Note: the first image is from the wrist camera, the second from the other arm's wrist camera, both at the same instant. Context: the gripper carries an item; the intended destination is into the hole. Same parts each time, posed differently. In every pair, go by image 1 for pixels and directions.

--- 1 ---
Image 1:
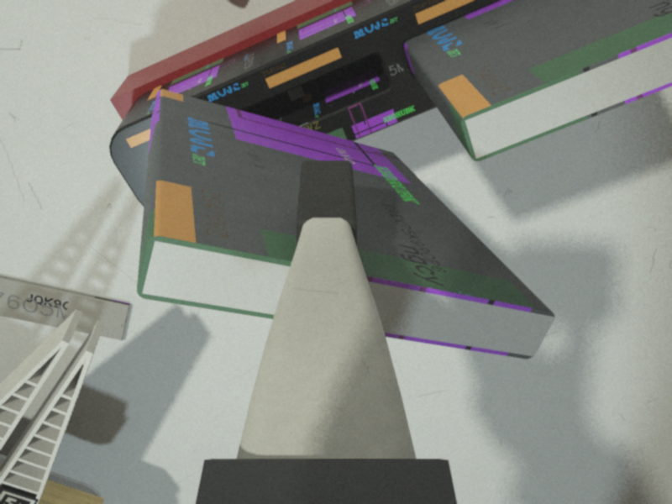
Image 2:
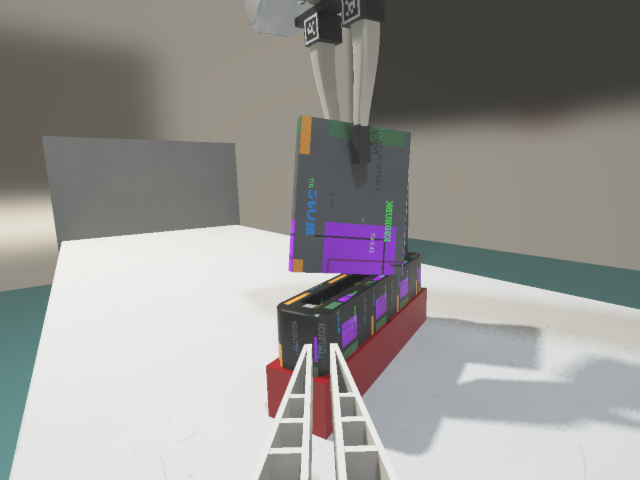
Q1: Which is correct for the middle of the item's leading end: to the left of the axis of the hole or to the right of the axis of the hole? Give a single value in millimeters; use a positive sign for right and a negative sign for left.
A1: +3

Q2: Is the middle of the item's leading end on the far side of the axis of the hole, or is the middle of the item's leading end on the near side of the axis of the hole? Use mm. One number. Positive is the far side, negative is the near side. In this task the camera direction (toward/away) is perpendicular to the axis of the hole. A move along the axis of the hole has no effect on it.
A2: +4

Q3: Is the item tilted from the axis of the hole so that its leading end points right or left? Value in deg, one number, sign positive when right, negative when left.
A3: -9

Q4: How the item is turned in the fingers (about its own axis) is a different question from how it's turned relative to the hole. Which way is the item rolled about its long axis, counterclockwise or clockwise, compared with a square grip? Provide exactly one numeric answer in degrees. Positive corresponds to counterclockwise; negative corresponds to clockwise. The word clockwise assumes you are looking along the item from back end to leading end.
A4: -20

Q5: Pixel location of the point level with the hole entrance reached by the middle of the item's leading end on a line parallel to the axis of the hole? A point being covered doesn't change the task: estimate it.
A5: (280, 129)

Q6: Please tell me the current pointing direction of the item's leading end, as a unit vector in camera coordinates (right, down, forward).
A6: [-0.22, -0.46, 0.86]

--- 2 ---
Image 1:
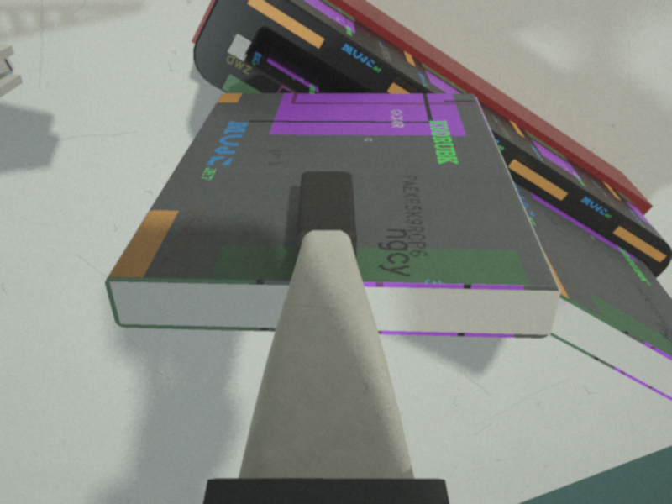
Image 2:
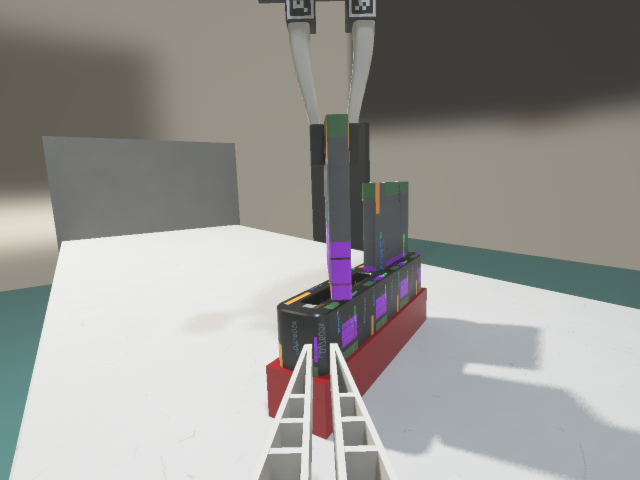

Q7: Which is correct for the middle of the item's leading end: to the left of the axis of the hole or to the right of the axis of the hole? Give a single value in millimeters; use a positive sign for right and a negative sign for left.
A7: -5

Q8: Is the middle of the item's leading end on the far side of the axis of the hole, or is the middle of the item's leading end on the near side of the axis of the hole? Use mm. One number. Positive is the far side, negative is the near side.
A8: -3

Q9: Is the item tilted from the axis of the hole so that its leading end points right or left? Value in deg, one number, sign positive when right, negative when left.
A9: +3

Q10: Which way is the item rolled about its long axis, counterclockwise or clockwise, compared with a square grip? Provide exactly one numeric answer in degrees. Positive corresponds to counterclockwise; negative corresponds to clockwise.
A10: +1

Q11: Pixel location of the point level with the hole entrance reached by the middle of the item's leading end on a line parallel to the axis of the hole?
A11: (345, 103)

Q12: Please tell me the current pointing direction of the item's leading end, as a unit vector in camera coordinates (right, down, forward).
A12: [0.06, -0.54, 0.84]

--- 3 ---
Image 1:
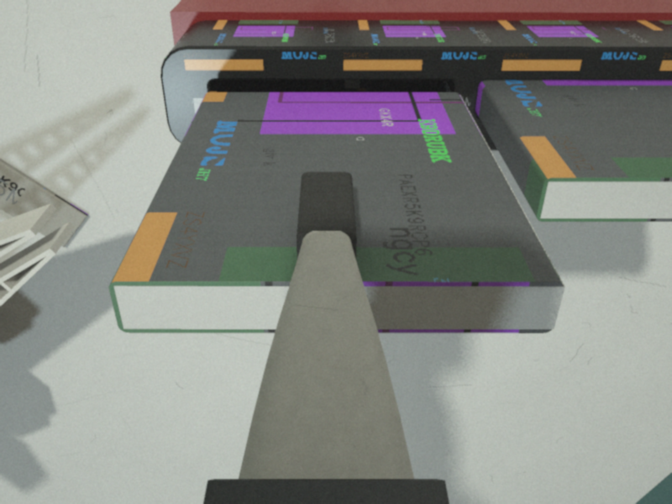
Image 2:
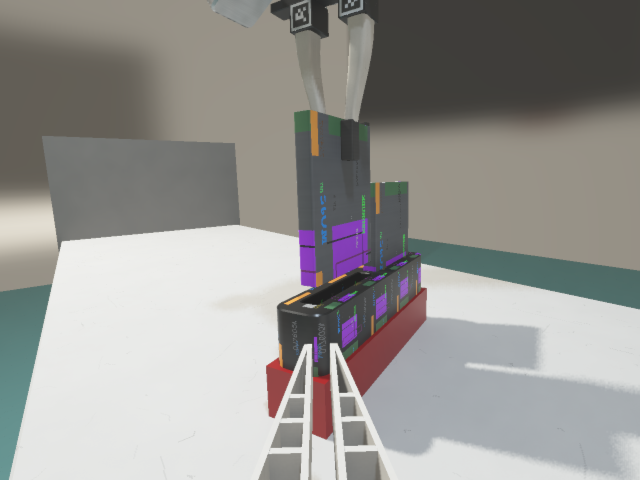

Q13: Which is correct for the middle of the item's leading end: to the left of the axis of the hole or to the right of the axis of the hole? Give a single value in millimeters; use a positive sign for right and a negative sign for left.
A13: 0

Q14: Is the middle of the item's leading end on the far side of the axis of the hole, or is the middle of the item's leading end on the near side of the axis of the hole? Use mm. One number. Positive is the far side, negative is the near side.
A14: 0

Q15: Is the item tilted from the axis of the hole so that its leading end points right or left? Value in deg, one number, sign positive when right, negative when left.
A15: 0

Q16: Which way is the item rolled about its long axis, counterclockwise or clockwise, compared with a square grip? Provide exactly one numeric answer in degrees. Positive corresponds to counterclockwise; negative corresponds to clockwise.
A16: 0

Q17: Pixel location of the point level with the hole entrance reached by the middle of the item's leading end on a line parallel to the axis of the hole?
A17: (332, 99)

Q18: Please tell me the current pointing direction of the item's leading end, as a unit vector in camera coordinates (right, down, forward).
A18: [0.00, -0.55, 0.84]

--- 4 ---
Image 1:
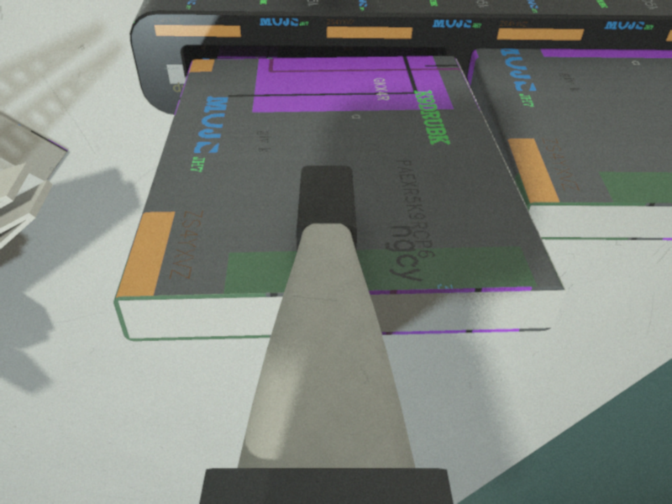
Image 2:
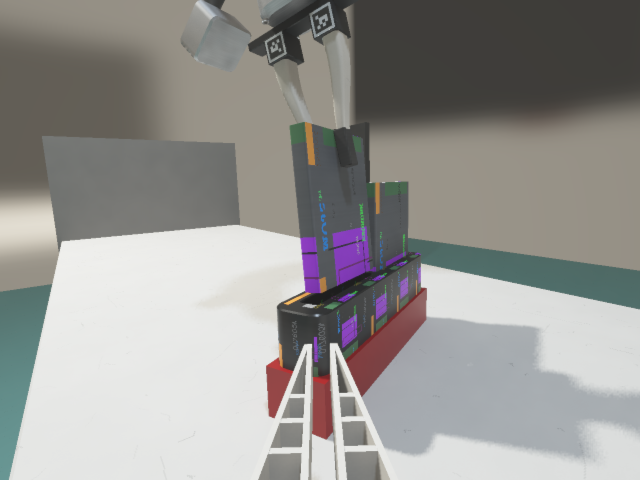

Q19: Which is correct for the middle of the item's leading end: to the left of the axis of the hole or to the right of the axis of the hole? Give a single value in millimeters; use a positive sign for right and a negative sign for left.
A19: +3

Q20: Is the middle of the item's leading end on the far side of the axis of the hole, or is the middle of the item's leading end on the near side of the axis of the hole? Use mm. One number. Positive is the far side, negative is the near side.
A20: +1

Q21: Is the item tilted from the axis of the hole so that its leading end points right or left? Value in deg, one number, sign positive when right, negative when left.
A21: -2

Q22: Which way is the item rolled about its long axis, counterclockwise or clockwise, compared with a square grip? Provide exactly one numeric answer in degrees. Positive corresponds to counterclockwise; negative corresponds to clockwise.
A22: 0

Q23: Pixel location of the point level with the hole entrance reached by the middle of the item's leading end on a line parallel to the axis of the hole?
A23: (324, 68)

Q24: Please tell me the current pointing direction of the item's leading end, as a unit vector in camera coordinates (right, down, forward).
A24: [-0.03, -0.65, 0.76]

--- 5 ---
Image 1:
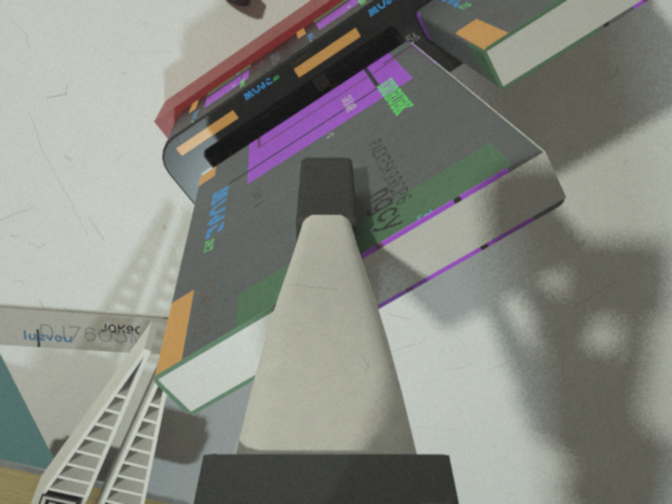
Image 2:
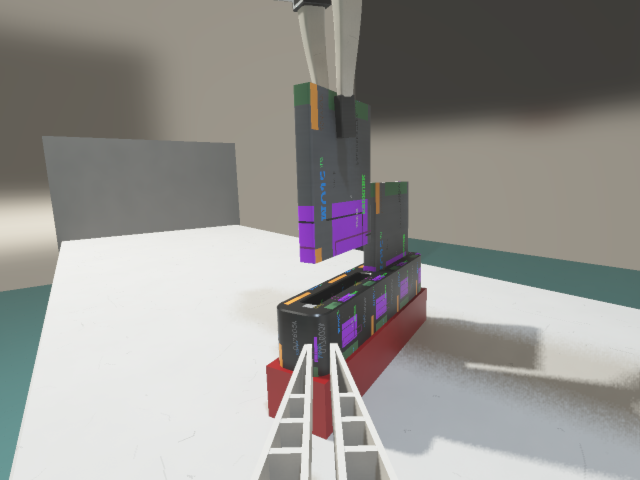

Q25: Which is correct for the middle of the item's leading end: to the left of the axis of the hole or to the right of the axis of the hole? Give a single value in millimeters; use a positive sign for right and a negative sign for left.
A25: 0

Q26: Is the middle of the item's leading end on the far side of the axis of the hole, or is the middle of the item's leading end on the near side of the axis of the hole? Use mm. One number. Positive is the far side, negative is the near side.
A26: 0

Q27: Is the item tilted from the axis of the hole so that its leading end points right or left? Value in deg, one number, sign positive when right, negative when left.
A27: 0

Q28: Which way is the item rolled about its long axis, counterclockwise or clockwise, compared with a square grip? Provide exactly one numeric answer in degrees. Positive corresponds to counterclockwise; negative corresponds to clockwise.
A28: +32

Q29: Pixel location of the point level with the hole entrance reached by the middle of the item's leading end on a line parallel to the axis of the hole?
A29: (305, 106)

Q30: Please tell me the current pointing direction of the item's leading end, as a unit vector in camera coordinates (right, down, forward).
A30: [-0.09, -0.47, 0.88]
